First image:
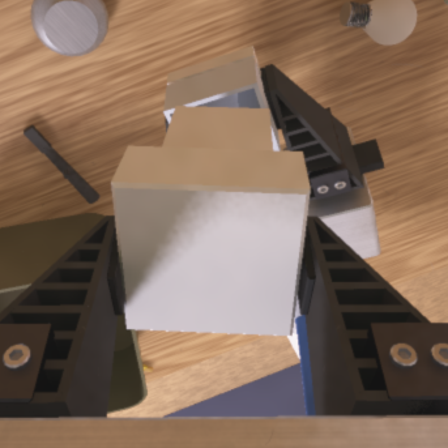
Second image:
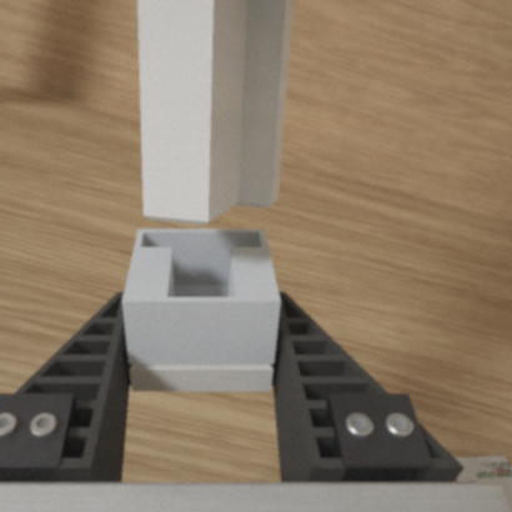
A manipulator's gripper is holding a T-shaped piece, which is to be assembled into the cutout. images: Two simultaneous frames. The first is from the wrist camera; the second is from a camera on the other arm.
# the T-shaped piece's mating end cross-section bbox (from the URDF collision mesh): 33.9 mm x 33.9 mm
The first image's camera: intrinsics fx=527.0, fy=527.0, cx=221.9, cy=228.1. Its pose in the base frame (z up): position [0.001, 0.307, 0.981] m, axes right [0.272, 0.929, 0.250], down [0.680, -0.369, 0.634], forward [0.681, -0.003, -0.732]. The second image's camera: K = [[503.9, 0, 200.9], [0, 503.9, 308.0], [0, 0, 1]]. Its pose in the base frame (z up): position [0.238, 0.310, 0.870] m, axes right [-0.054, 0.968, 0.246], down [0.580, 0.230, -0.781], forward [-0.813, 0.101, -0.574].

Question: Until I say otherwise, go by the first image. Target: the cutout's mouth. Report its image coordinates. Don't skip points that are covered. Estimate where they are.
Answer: (225, 136)
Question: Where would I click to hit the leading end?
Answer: (221, 149)
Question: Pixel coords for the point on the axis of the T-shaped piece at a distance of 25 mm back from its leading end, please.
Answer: (218, 179)
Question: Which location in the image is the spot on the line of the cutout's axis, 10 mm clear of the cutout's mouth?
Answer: (225, 151)
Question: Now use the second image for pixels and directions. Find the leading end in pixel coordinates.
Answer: (200, 209)
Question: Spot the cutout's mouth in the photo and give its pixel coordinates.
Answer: (201, 261)
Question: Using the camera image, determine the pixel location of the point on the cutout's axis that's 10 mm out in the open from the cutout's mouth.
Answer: (201, 227)
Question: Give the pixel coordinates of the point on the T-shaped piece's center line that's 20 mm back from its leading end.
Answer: (201, 128)
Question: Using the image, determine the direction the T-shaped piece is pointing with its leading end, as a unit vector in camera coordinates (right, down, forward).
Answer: [-0.02, 0.92, 0.39]
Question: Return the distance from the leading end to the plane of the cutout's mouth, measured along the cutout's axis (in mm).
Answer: 13
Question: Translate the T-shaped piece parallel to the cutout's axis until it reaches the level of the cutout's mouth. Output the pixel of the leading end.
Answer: (200, 254)
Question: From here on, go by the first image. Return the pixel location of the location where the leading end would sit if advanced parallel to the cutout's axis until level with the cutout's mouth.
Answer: (221, 129)
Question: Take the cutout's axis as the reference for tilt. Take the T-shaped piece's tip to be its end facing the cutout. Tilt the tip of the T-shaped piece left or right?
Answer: Left
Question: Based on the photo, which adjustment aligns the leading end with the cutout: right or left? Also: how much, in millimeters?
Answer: 1 mm right
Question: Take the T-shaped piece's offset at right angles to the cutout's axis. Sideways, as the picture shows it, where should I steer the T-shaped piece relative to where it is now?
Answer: Further right
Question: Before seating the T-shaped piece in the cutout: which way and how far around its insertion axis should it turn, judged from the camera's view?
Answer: counterclockwise 20°
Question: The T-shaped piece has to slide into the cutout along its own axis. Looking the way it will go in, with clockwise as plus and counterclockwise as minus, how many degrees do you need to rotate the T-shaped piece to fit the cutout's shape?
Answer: -20°
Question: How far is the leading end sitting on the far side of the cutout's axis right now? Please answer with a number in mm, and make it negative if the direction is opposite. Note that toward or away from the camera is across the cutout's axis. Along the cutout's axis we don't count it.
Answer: -4
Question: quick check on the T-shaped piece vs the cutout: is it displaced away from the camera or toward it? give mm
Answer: toward the camera, 4 mm
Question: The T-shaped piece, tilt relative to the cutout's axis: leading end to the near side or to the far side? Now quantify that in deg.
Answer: 12° to the far side
